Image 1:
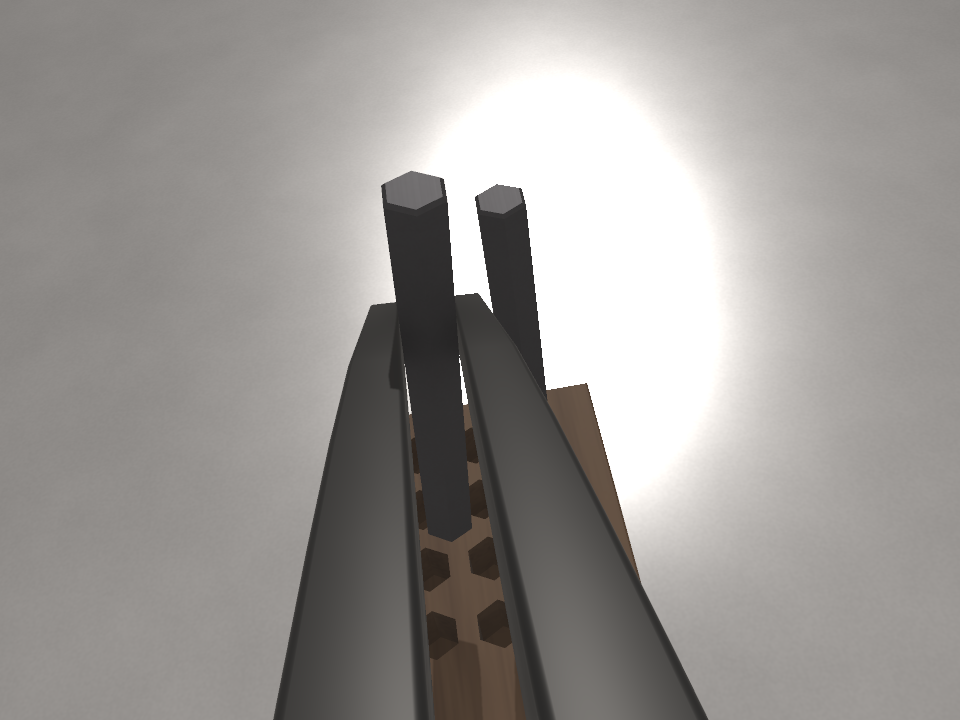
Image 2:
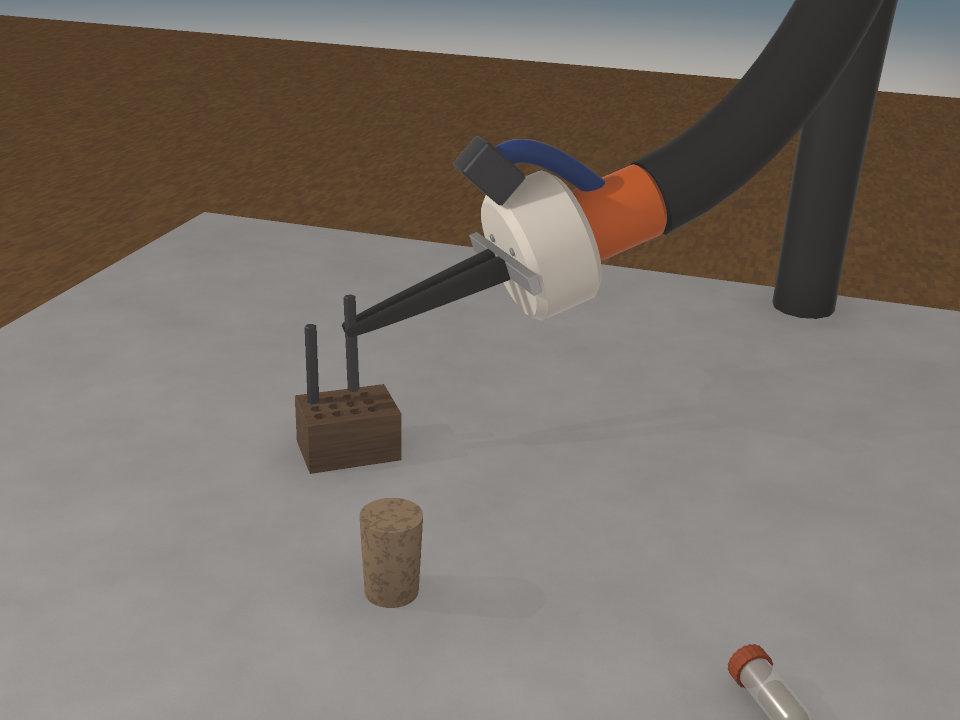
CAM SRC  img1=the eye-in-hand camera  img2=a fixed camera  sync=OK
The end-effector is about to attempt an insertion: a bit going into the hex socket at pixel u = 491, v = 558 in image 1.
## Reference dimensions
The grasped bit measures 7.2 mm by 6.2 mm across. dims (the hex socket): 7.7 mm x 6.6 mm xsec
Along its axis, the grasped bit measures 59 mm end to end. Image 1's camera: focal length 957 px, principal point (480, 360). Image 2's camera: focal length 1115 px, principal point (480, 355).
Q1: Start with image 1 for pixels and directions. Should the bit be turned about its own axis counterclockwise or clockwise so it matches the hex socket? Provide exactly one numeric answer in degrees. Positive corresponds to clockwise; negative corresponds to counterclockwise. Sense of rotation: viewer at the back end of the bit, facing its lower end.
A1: 0
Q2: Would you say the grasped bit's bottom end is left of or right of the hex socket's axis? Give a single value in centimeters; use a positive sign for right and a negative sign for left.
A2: -0.47
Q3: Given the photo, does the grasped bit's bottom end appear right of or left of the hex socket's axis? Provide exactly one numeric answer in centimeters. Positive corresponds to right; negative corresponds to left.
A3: -0.47
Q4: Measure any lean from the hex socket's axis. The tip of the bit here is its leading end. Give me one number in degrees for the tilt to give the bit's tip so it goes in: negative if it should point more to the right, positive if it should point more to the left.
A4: -5°
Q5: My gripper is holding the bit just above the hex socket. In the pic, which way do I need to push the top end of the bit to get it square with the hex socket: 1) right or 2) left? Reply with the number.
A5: 2
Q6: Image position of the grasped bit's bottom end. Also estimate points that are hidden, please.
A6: (449, 522)
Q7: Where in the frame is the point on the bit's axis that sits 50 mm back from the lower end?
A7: (420, 258)
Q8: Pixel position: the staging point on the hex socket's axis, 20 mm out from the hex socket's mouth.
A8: (474, 483)
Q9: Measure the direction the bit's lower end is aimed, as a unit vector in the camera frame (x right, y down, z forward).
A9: [0.03, 0.67, 0.74]
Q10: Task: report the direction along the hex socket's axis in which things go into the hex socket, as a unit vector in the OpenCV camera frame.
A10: [0.12, 0.66, 0.74]
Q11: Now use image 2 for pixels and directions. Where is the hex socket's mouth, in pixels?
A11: (352, 404)
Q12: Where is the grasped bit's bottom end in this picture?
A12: (353, 390)
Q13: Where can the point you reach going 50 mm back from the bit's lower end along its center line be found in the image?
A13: (350, 310)
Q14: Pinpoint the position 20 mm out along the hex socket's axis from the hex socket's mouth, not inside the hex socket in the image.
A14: (351, 374)
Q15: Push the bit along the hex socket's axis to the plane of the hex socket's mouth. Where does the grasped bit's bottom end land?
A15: (353, 407)
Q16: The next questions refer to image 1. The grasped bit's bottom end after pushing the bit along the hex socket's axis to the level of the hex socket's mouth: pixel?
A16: (460, 564)
